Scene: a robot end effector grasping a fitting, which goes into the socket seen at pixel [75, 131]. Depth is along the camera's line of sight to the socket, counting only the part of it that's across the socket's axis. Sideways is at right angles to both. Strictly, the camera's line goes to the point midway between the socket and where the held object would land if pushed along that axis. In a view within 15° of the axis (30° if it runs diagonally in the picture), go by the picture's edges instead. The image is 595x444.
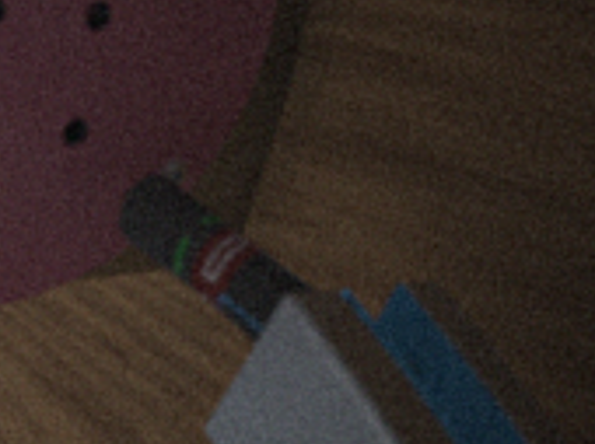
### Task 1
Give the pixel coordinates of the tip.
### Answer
(131, 196)
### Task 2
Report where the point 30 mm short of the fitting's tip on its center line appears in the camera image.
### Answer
(240, 280)
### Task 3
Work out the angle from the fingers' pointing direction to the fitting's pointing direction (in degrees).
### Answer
10°
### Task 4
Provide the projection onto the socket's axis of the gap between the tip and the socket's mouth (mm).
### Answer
4.2 mm
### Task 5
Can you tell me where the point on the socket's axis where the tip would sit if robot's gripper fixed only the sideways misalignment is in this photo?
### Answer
(88, 142)
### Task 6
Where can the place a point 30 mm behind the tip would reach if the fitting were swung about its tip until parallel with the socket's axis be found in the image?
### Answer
(229, 296)
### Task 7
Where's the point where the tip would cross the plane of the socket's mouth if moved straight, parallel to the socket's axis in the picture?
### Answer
(118, 185)
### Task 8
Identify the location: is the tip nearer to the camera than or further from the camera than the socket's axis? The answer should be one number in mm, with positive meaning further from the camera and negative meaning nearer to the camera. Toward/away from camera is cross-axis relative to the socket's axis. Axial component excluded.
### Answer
+16.8
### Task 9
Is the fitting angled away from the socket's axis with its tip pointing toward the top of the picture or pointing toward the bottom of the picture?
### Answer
Down
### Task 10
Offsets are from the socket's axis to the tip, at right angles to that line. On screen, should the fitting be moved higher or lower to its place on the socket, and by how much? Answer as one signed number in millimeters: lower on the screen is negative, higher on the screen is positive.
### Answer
+1.8 mm
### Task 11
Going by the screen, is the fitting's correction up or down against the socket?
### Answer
The correction is up on the screen.
